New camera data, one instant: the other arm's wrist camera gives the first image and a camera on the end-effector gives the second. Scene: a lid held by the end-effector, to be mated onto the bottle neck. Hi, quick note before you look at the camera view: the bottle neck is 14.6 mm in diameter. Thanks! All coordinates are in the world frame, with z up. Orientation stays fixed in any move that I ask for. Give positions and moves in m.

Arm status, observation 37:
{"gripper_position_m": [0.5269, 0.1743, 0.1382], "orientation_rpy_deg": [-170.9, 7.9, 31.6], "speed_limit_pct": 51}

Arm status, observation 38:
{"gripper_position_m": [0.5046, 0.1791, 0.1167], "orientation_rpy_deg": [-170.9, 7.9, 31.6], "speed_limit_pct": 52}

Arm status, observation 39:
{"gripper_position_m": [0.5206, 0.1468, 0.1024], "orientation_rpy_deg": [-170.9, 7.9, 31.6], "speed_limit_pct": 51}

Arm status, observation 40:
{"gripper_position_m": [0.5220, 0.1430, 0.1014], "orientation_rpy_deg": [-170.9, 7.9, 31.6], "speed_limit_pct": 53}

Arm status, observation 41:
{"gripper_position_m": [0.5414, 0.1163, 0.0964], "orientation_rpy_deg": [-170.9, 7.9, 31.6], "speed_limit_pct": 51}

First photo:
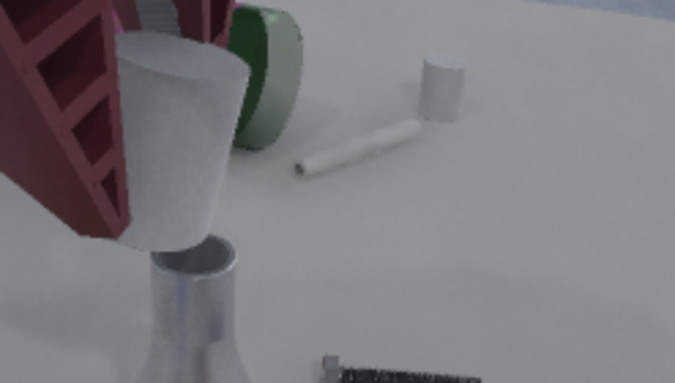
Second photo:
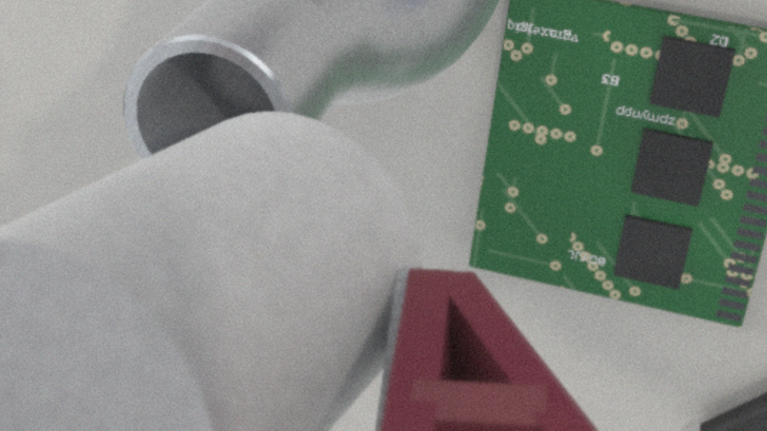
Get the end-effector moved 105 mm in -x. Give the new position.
[0.4364, 0.1163, 0.0964]

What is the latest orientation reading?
[-170.9, 7.9, 31.6]
